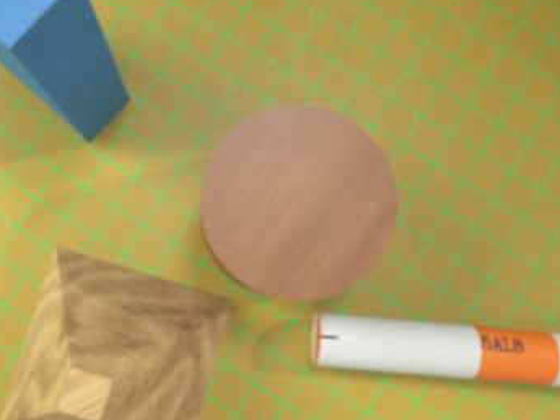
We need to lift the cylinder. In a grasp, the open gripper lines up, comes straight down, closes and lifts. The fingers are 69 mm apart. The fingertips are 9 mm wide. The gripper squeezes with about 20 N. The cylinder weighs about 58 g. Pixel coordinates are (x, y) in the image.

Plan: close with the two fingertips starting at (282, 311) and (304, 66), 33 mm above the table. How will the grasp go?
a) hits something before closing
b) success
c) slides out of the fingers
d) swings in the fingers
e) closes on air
b
